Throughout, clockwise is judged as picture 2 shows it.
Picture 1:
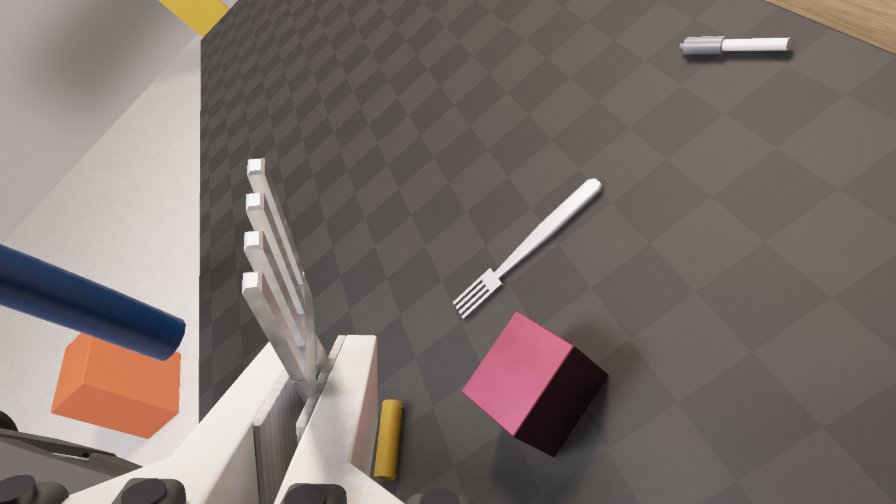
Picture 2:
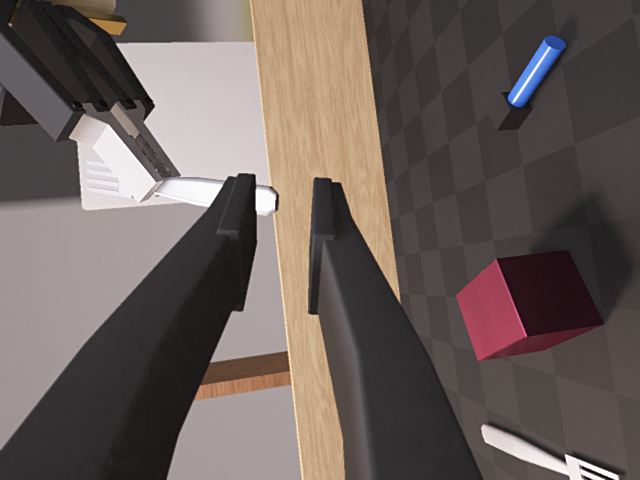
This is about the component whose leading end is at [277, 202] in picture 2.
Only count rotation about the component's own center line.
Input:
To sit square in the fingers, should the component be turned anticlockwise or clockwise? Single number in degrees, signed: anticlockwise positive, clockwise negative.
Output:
11
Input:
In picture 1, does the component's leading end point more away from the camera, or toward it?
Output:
Away
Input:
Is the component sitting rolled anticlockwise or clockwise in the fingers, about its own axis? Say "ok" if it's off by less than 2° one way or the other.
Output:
Clockwise
